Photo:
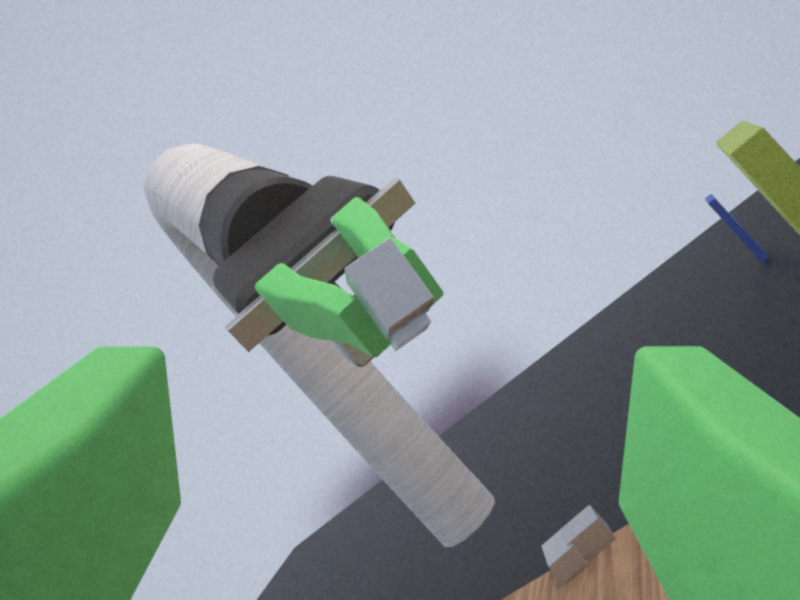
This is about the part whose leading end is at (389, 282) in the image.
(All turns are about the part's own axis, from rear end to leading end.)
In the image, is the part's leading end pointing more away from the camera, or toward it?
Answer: Toward

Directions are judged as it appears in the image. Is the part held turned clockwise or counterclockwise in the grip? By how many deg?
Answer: 8.0 degrees clockwise
